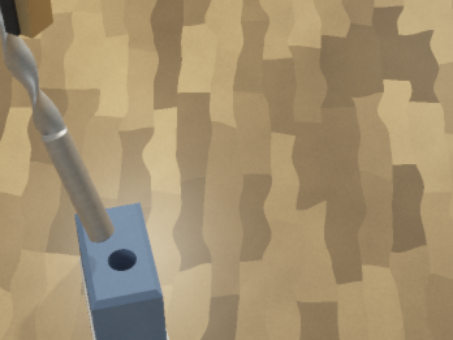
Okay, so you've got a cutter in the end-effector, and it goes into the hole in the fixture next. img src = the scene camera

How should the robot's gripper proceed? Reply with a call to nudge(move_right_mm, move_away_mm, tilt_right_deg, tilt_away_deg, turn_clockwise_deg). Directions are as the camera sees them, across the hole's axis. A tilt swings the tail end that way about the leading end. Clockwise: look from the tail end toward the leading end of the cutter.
nudge(5.1, -5.1, 16, -15, 0)
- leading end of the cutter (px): (103, 235)
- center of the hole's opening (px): (122, 259)
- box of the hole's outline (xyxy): [107, 249, 136, 270]
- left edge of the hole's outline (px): (107, 261)
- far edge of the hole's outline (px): (120, 249)
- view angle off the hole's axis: 42°
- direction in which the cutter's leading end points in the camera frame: [0.34, 0.85, 0.40]
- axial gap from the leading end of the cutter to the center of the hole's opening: 6.8 mm
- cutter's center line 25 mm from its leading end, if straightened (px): (95, 179)
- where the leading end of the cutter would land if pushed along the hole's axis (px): (104, 250)
